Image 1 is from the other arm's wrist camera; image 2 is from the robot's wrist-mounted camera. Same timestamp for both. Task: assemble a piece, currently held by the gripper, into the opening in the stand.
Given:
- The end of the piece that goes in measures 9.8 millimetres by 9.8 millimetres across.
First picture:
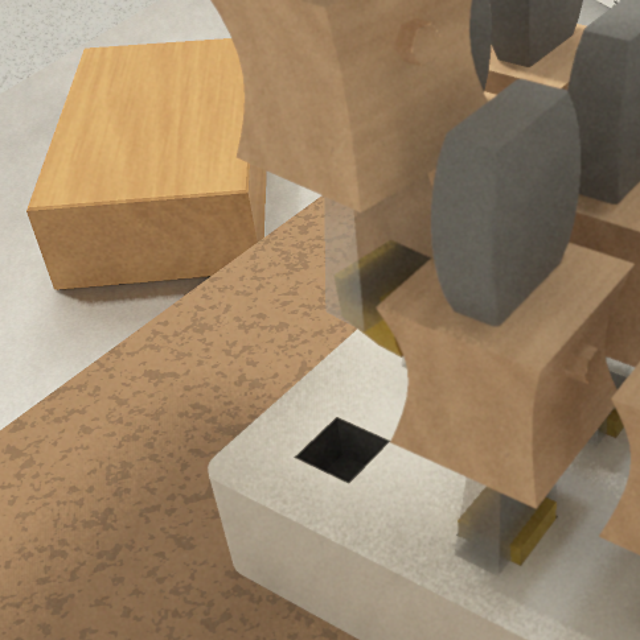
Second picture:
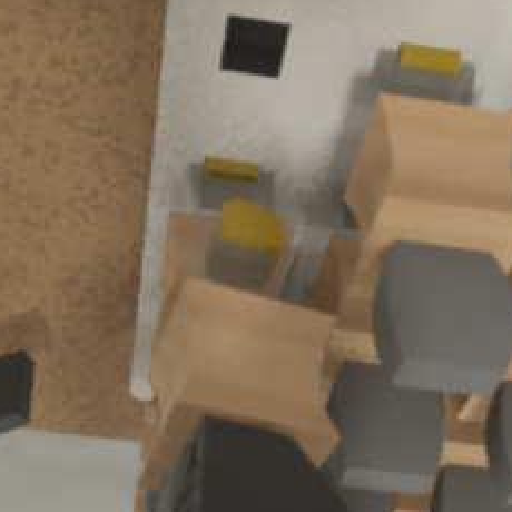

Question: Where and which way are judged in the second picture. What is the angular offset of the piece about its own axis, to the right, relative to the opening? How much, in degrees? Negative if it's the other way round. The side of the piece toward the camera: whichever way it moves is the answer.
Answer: 10
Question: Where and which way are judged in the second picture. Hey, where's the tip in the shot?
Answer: [245, 211]
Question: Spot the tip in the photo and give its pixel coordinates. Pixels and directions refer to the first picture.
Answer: [401, 342]
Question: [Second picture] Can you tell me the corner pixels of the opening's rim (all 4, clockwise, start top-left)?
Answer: [227, 13], [291, 24], [279, 79], [218, 70]
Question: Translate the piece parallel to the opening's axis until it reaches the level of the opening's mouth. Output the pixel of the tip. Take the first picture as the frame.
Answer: [412, 473]
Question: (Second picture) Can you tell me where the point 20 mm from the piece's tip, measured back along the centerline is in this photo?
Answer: [241, 302]
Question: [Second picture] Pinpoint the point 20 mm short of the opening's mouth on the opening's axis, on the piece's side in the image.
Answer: [250, 132]
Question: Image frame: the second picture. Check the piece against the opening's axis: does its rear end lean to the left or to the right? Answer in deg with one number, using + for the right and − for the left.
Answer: 0
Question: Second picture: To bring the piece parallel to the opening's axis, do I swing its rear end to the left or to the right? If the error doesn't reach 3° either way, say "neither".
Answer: neither
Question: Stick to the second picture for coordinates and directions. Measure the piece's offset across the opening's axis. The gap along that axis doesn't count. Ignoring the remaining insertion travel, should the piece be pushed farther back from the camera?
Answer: No.
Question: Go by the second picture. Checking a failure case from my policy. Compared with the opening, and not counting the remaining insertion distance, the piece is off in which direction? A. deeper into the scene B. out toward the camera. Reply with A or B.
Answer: A
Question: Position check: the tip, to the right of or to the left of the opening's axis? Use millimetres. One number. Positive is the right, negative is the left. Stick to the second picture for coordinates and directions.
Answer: -0.3
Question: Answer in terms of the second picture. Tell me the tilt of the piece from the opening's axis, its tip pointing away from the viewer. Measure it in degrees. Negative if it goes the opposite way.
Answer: 4
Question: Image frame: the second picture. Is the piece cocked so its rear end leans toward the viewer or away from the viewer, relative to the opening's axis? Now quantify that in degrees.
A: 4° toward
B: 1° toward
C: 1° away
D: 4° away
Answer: A
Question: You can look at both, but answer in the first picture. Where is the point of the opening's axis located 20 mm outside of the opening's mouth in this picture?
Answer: [327, 345]
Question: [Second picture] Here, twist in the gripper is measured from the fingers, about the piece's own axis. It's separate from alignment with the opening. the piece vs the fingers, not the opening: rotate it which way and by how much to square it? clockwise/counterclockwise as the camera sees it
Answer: clockwise, 3°
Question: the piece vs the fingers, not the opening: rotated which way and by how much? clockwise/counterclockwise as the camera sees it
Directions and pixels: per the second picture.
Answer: counterclockwise, 3°
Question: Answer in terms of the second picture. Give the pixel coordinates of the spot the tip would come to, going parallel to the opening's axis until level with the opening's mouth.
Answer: [249, 108]
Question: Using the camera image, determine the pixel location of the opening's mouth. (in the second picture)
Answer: [254, 47]
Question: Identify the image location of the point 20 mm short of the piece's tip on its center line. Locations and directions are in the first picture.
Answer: [380, 208]
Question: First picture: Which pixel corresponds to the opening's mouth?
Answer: [342, 449]
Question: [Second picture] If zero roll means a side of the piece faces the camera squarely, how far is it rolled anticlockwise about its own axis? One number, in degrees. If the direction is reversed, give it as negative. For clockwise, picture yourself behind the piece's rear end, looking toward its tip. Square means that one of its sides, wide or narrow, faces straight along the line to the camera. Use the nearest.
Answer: -17
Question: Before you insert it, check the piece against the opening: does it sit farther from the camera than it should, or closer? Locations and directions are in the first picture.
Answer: Closer
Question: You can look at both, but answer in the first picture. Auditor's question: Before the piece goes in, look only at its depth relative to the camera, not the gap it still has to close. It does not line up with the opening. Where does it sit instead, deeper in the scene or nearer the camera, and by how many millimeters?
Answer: Nearer the camera, 6.8 mm
